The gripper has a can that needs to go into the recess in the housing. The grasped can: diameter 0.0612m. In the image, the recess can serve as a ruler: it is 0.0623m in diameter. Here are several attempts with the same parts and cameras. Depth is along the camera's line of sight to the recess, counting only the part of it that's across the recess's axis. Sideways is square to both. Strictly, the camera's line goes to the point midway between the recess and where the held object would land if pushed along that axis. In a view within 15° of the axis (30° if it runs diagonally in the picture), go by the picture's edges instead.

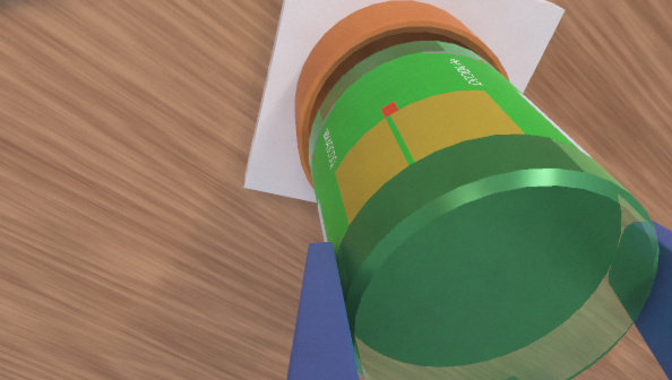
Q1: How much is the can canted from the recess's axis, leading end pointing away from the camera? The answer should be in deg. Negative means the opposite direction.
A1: -1.4

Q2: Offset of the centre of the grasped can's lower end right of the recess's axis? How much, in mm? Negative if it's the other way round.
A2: 0

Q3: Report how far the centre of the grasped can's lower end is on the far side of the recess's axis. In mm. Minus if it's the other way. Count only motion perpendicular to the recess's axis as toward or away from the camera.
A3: -3

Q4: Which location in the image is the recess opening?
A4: (405,137)

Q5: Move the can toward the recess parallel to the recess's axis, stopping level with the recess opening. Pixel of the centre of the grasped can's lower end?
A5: (402,130)

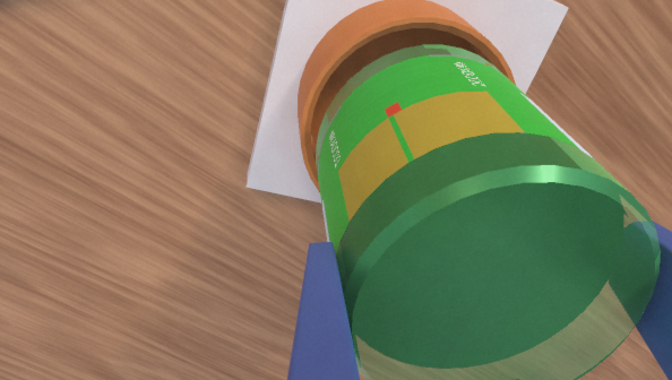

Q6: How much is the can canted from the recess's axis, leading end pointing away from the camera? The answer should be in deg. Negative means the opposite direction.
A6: 0.0

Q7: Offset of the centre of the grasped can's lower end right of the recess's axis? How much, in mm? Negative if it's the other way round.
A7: 0

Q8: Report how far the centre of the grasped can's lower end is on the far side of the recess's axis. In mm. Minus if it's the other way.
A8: 0

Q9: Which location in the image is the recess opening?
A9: (409,134)

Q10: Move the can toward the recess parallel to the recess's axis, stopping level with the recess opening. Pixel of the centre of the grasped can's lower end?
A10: (409,134)

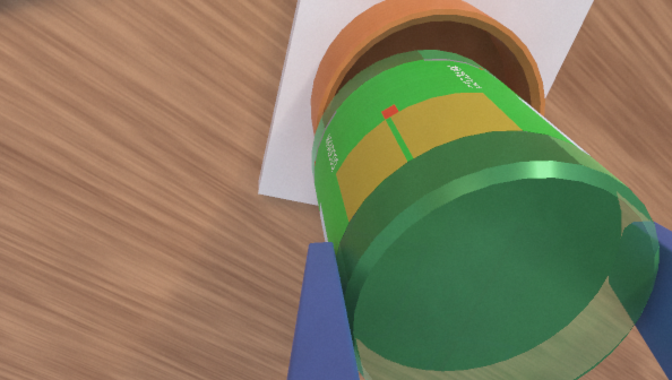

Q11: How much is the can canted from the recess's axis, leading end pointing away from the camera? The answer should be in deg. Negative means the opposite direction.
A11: -0.8

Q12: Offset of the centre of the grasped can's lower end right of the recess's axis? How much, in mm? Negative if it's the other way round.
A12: -7

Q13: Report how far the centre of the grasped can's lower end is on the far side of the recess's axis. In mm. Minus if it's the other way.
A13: 1

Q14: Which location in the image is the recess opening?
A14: (429,133)

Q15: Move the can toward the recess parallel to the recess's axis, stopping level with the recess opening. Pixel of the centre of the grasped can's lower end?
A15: (409,150)

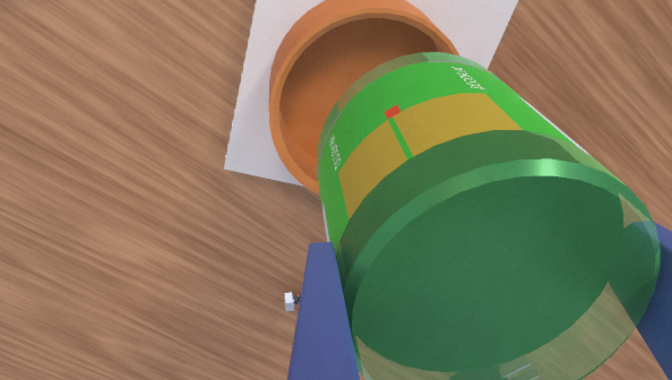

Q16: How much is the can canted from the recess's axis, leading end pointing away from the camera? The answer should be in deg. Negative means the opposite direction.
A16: 2.0

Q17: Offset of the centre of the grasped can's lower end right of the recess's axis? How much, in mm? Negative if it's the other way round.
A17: 8

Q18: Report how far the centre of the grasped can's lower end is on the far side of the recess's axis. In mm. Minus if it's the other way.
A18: 5

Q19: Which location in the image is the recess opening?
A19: (369,117)

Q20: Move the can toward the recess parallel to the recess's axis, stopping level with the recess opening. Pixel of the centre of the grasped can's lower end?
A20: (398,119)

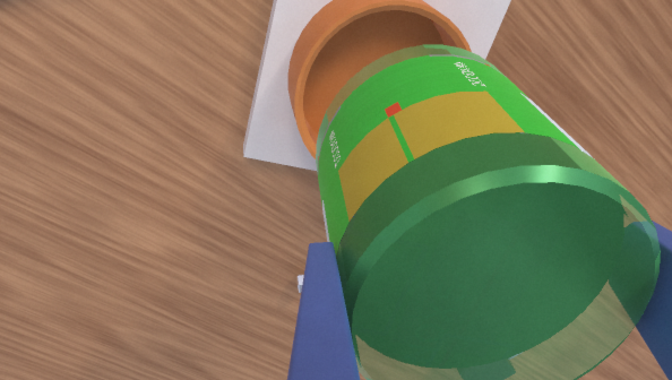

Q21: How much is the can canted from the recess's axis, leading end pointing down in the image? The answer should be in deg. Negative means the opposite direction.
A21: -0.2

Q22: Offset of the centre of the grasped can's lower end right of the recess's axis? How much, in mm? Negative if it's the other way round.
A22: -3

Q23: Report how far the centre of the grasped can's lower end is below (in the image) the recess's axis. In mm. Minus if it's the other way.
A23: -3

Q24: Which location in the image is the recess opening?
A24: (386,102)

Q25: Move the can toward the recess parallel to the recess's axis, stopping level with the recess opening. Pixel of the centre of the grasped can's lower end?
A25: (380,95)
